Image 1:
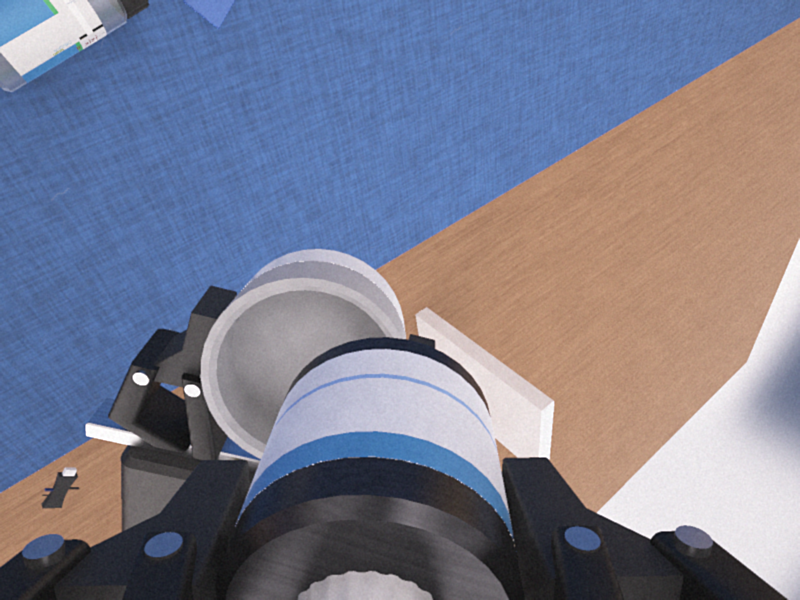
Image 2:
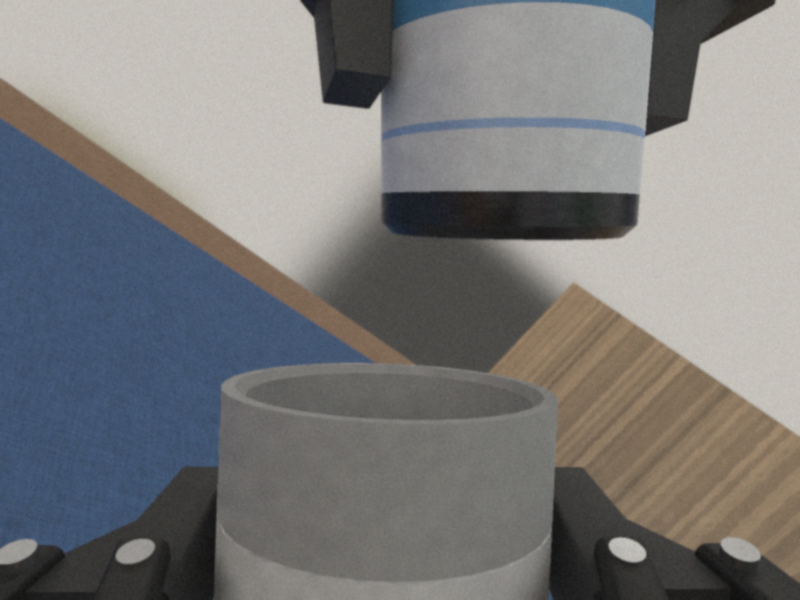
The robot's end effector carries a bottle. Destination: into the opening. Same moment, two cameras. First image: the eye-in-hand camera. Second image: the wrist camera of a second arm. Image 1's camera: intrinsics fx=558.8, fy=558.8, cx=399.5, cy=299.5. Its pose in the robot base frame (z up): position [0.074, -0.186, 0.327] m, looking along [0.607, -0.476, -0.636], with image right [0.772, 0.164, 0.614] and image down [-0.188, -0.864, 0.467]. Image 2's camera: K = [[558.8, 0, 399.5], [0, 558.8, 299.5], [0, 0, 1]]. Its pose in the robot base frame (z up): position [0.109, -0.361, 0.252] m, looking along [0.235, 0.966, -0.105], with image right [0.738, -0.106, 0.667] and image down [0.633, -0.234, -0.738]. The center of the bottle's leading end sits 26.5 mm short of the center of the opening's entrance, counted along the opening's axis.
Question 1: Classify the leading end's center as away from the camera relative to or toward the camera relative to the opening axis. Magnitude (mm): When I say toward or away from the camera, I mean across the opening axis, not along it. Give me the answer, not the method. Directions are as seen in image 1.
4.5 mm toward

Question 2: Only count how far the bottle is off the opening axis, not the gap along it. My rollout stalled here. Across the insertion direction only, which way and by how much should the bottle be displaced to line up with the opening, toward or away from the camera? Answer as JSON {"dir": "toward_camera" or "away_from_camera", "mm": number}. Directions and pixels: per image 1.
{"dir": "away_from_camera", "mm": 4.5}

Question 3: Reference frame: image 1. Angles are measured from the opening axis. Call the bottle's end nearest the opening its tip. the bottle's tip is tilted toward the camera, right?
yes

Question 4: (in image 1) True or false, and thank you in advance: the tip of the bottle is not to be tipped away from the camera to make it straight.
False

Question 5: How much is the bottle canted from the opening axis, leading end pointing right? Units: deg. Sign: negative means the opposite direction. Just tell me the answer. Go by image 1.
3

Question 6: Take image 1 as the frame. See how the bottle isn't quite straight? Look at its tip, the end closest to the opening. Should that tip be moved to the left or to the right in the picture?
Left
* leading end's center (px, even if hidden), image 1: [386, 423]
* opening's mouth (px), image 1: [306, 378]
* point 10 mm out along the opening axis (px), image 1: [301, 396]
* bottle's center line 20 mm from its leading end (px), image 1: [380, 492]
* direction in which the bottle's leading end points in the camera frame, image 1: [0.03, -0.41, 0.91]
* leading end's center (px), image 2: [503, 233]
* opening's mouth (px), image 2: [390, 385]
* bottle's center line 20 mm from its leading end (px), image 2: [508, 116]
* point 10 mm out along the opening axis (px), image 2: [392, 324]
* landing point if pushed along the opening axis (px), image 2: [497, 382]
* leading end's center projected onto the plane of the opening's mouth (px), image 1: [384, 371]

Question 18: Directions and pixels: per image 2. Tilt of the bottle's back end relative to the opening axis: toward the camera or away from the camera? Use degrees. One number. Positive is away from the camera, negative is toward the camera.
-9

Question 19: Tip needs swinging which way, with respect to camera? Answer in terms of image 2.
Toward the camera.

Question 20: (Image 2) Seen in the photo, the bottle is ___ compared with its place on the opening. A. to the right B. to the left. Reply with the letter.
A

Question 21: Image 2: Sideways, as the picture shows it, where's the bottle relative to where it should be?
Too far right
